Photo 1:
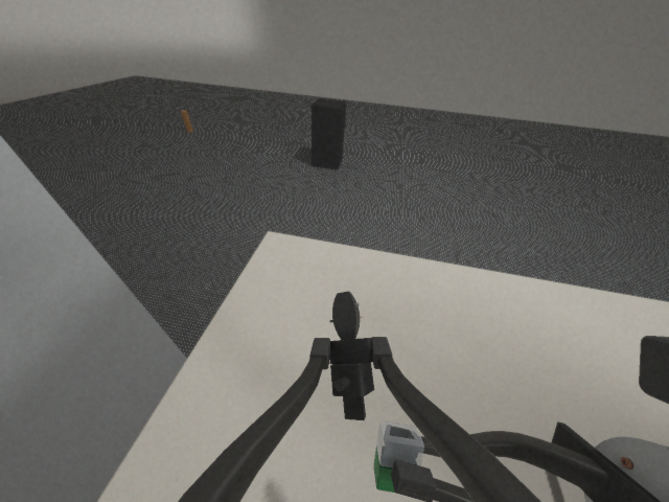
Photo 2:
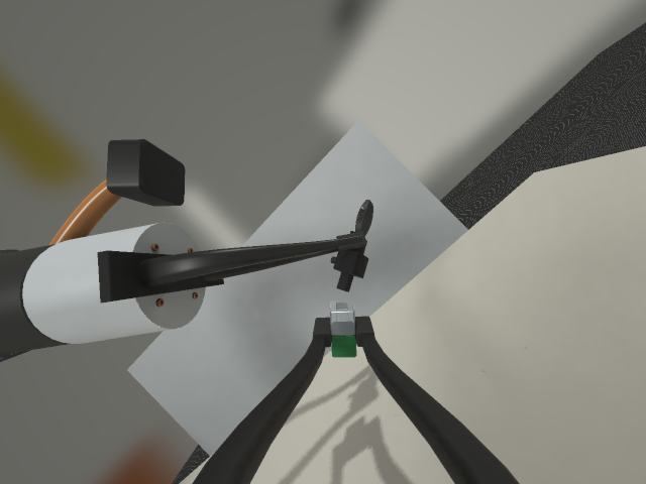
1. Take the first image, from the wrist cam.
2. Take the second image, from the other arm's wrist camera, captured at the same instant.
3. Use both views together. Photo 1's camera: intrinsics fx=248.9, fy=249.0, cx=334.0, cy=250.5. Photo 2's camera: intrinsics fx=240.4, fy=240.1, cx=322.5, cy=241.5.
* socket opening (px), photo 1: [401, 432]
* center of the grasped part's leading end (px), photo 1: [356, 418]
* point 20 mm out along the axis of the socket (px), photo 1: [407, 390]
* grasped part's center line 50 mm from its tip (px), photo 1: [345, 310]
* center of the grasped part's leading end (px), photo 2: [343, 290]
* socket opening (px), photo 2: [341, 305]
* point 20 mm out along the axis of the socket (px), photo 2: [340, 268]
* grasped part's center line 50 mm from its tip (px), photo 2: [365, 216]
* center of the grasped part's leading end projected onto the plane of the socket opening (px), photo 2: [343, 294]
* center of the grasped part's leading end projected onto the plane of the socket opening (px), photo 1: [355, 423]
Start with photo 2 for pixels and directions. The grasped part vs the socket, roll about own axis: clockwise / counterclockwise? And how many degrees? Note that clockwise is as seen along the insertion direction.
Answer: clockwise, 28°
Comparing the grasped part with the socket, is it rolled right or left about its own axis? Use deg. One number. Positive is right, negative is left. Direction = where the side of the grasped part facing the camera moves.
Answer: -28
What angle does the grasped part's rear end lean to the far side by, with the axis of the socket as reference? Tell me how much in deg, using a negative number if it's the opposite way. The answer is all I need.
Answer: 14
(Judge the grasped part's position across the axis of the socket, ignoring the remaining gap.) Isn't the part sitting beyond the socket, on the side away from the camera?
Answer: Yes
